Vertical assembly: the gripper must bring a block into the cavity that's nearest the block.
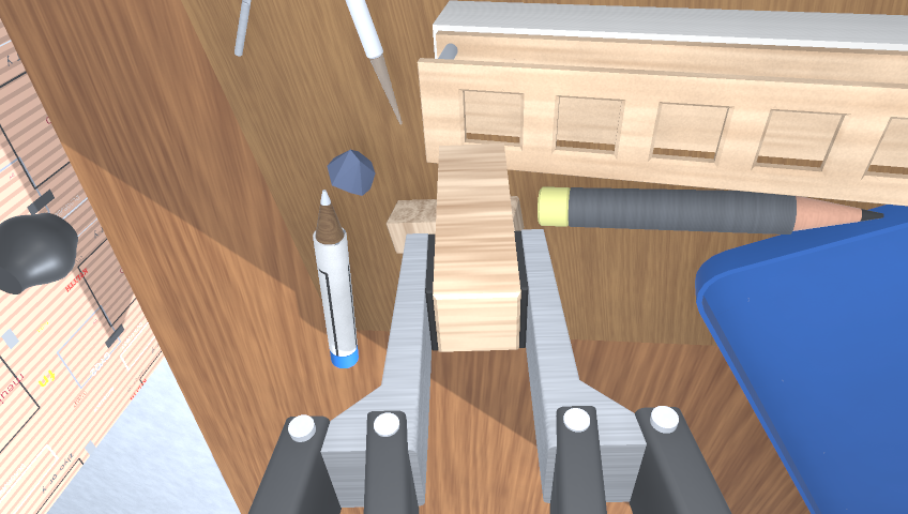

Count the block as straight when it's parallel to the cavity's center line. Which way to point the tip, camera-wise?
Toward the camera.
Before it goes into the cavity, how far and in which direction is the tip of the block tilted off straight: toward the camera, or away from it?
4° away from the camera
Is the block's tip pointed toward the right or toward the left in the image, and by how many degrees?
Toward the left, 13°
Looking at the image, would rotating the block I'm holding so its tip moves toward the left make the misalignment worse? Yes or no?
Yes
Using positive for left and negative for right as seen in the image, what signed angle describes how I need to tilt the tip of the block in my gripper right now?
-13°
